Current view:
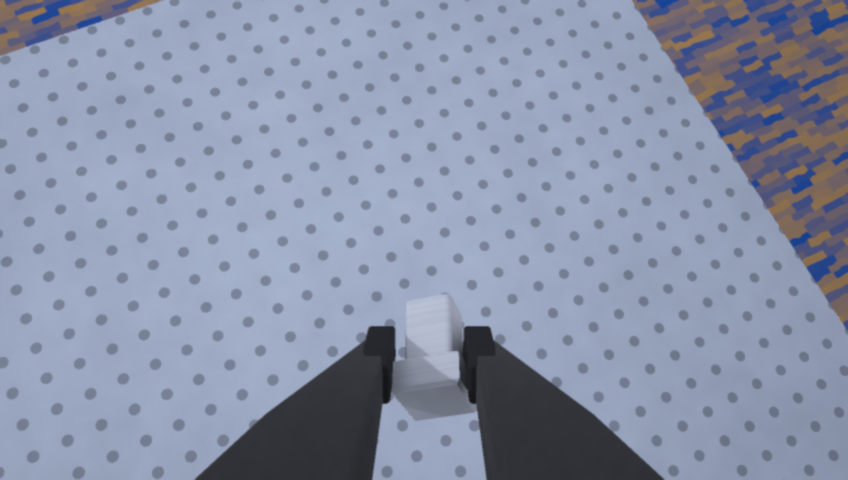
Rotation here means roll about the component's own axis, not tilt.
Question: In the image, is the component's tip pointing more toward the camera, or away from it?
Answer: Away

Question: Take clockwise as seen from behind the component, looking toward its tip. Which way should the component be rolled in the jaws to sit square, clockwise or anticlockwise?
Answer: Clockwise

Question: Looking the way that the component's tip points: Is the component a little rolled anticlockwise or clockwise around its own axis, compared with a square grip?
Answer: Anticlockwise

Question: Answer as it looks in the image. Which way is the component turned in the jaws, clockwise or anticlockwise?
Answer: Anticlockwise
